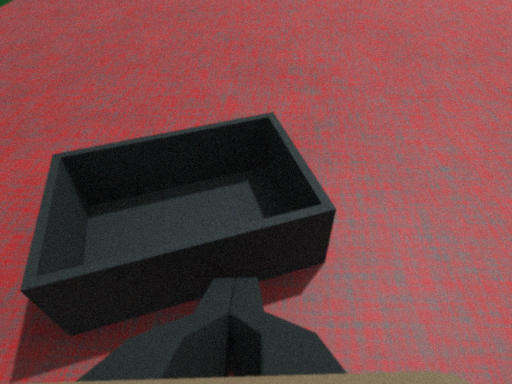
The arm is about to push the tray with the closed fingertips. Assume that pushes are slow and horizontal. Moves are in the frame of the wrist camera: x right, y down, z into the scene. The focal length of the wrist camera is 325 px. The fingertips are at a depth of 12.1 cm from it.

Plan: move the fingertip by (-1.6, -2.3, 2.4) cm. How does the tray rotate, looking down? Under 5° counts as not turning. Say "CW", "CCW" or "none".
none
